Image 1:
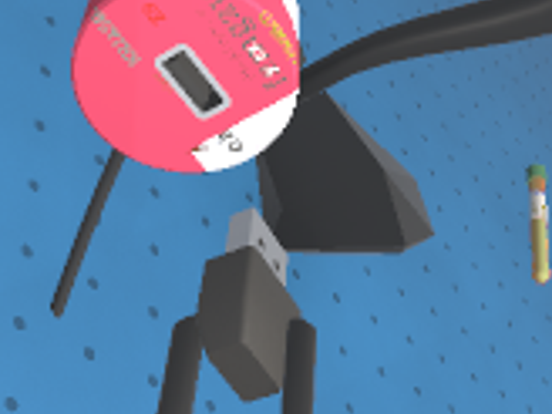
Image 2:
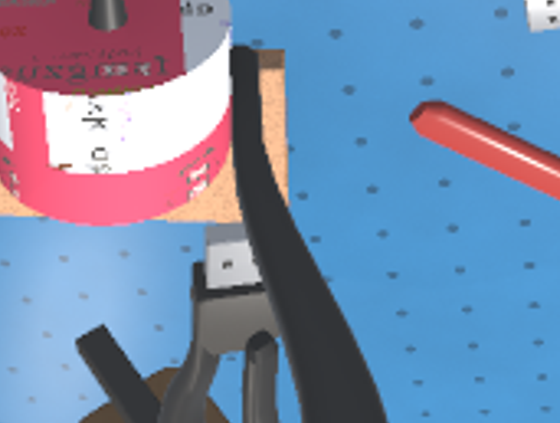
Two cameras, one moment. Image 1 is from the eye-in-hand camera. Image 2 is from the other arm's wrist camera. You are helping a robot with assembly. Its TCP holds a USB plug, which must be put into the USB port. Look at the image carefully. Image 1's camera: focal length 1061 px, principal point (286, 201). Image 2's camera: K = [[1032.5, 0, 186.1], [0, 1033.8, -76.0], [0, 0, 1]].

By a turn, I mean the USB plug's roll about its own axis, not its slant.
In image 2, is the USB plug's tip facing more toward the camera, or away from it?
toward
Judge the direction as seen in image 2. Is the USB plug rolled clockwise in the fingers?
yes
